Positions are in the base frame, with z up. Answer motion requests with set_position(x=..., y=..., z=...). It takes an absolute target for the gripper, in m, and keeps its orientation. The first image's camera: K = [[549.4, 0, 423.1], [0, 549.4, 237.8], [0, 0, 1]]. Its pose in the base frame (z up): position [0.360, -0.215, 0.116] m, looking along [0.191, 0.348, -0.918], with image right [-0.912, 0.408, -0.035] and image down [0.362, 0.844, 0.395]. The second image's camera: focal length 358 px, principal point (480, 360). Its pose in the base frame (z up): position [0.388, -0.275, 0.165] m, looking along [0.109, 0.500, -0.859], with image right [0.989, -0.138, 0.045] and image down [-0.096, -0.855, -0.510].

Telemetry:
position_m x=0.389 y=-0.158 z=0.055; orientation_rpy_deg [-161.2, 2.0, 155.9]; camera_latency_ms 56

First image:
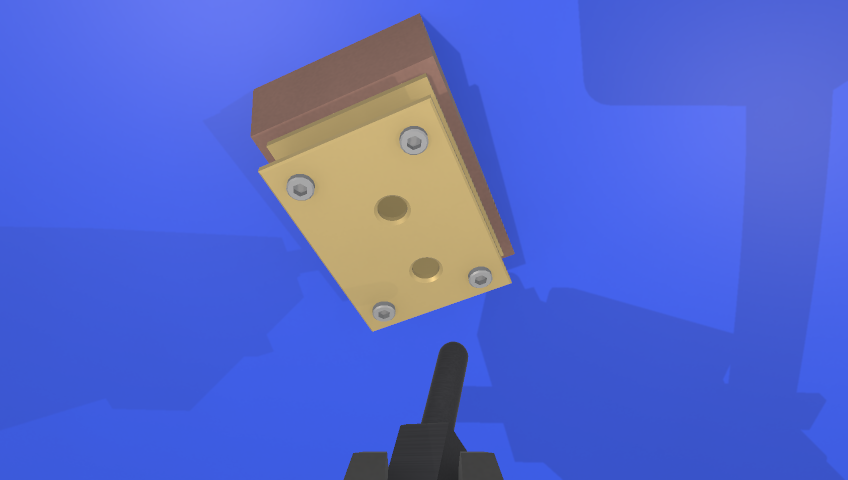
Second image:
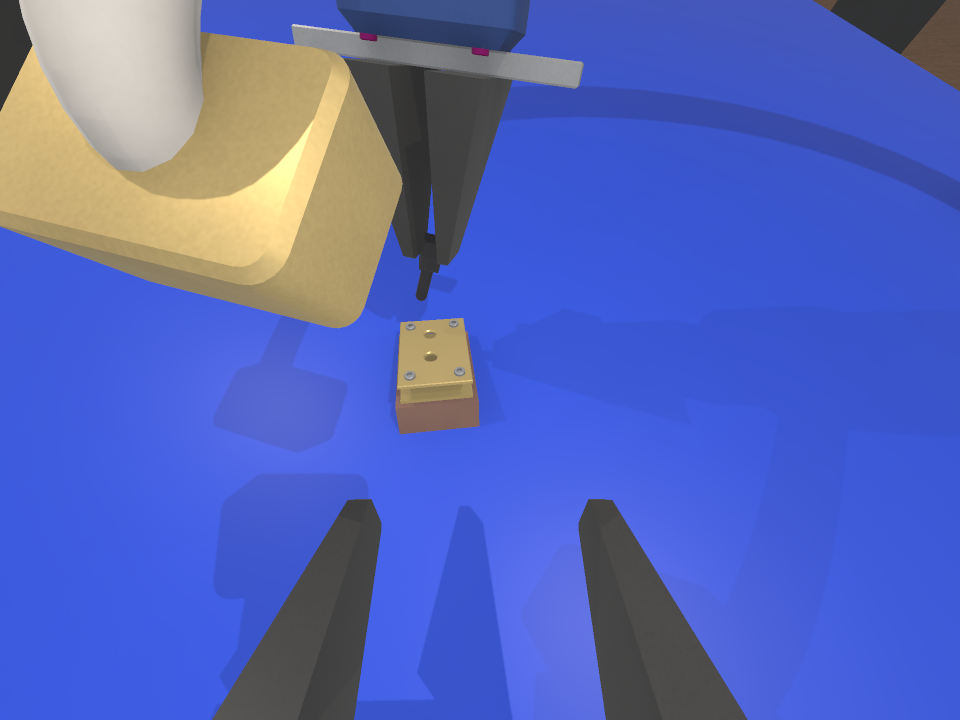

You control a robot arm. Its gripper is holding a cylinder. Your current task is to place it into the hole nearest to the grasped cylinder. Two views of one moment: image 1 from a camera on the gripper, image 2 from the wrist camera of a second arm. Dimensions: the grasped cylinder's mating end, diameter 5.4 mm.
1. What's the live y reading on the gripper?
-0.158 m
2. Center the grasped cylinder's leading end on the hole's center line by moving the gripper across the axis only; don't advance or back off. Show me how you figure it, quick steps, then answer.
Now at x=0.389 y=-0.158 z=0.055
Move by x=0.003 y=-0.004 z=0.001
x: 0.389 + 0.003 = 0.392
y: -0.158 - 0.004 = -0.162
z: 0.055 + 0.001 = 0.056
Answer: set_position(x=0.392, y=-0.162, z=0.056)
